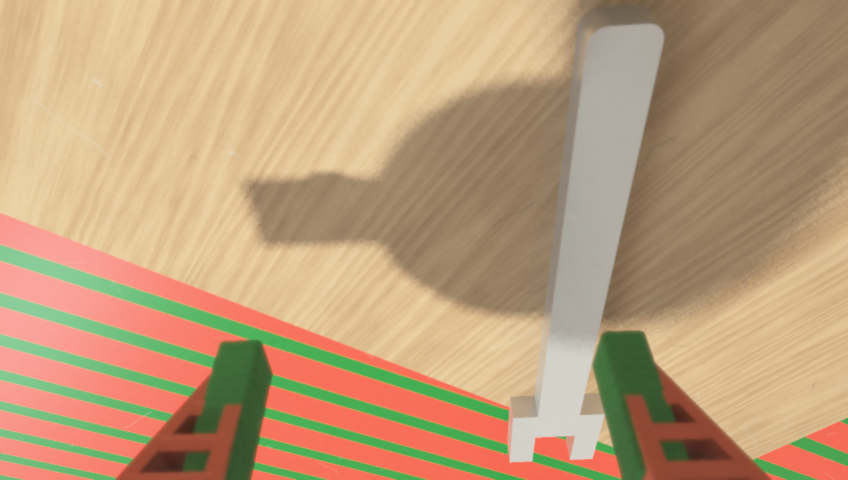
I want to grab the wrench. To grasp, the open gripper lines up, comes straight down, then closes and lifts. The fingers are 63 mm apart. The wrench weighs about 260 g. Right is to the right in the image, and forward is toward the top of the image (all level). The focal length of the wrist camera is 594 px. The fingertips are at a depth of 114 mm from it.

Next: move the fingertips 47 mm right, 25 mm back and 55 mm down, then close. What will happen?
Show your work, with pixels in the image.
Open fingertips: (480, 248) and (698, 243)
Their height above the table: 5 mm
Way in: clear.
The fingers overlap it by 4 mm from their tips.
Width at the pads: 15 mm
Once gripped, the pads press on it head-on.
Weight: about 260 g
Center of mass: (570, 325), 37 mm horizontally from the middle of where it's gripped
The pads can hold that.
Answer: It's held firmly, and lifts cleanly.

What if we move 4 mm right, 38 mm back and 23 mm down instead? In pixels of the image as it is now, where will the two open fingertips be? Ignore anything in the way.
(326, 368) and (564, 362)

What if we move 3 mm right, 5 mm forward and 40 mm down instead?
(306, 201) and (573, 193)

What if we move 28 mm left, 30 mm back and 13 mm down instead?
(183, 384) and (442, 377)

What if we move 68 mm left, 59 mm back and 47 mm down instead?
(112, 344) and (310, 339)
